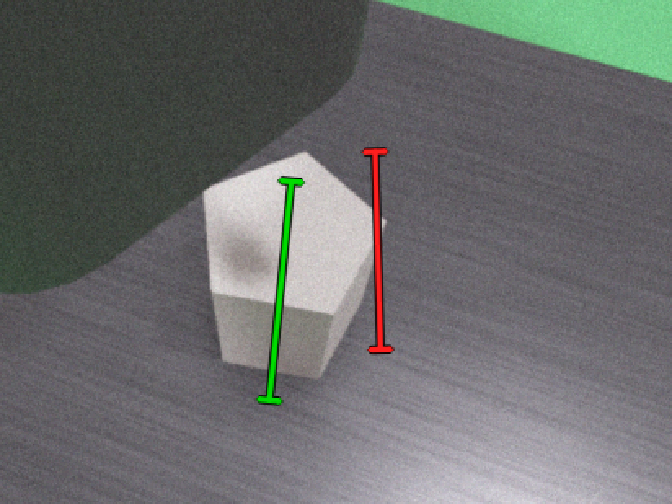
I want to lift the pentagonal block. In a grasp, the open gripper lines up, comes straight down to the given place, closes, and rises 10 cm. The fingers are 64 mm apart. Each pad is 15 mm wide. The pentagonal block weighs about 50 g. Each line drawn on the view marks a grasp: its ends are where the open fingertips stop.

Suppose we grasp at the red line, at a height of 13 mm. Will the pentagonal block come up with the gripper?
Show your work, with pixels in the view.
Open fingertips: (380, 349) and (375, 151)
Way in: clear.
The fingers overlap it by 32 mm from their tips.
They only catch its edge, so the first finger pushes it aside.
Answer: No.
